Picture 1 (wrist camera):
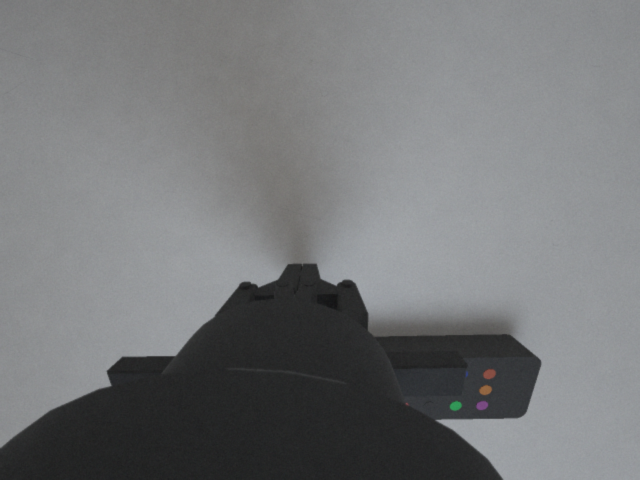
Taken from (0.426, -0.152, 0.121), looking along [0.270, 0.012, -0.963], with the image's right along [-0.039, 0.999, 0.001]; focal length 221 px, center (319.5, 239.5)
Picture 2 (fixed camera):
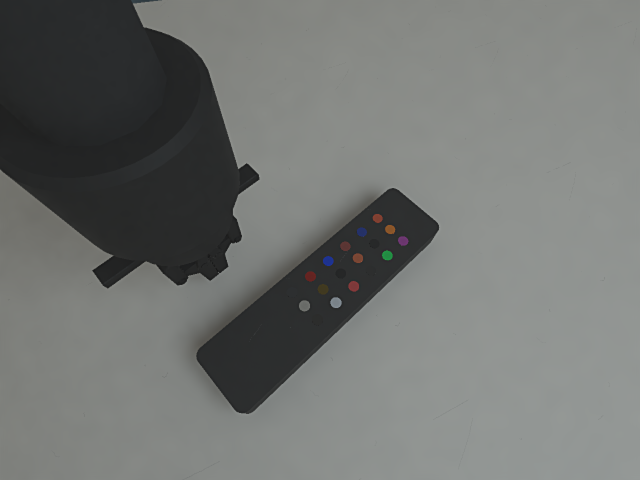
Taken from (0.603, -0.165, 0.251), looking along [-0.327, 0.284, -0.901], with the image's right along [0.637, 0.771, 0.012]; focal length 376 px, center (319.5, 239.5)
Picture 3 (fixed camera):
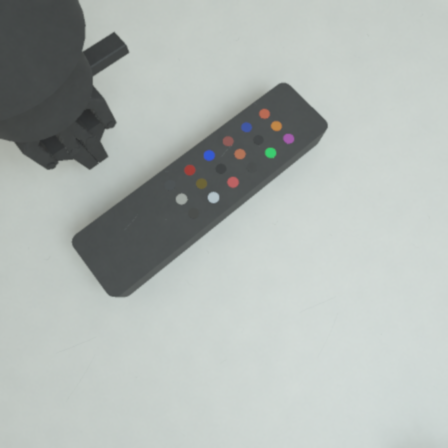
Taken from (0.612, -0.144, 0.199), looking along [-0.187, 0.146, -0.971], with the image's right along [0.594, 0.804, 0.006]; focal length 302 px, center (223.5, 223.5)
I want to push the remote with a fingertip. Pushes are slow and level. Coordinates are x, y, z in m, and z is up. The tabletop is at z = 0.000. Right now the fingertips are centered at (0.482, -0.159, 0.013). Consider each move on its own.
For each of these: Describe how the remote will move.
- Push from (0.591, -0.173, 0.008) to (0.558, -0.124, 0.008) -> It slides, and turns clockwise by about 10° (seen from above).
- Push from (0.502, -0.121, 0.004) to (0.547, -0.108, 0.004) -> It slides along with almost no turn.
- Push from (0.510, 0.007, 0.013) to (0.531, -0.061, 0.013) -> It slides along with almost no turn.
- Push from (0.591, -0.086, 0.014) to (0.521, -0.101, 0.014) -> It slides, and turns counterclockwise by about 30° (seen from above).
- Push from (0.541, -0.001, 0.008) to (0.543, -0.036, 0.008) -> It slides along with almost no turn.
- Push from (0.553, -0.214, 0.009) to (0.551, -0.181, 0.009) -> It slides along with almost no turn.
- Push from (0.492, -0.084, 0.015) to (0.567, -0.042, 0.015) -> It slides, and turns clockwise by about 30° (seen from above).
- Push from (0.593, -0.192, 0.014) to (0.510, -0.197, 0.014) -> It slides, and turns clockwise by about 35° (seen from above).
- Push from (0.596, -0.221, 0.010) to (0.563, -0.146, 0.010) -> It slides, and turns clockwise by about 15° (seen from above).
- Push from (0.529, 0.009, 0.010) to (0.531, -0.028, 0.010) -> It slides along with almost no turn.
